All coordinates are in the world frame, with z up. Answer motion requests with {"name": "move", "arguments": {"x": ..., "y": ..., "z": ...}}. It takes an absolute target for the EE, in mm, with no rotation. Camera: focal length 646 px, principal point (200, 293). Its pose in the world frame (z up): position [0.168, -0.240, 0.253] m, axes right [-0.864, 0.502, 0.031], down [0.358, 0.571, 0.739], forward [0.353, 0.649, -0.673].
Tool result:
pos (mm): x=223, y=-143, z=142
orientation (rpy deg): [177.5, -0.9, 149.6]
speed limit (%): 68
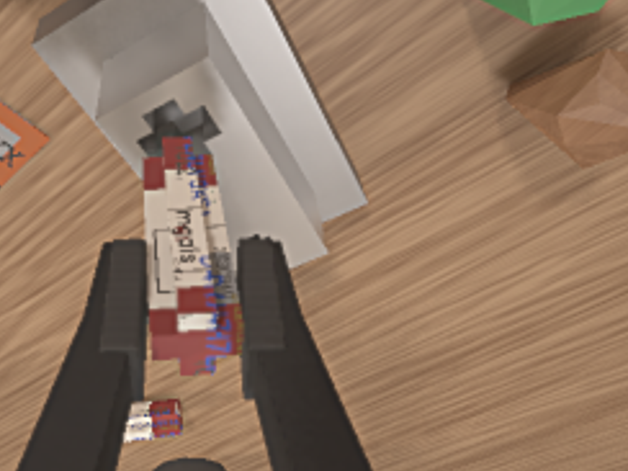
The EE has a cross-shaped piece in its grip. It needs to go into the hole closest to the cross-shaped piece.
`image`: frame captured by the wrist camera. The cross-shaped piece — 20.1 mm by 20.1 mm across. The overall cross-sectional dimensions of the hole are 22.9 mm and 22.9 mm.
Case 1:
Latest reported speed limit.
68%

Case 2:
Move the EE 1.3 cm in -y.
{"name": "move", "arguments": {"x": 223, "y": -156, "z": 142}}

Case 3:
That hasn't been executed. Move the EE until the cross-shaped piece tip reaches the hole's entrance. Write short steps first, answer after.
Now at x=223, y=-143, z=142
Move by x=-3, y=-5, z=-7
x: 223 - 3 = 220
y: -143 - 5 = -148
z: 142 - 7 = 135
So: {"name": "move", "arguments": {"x": 220, "y": -148, "z": 135}}
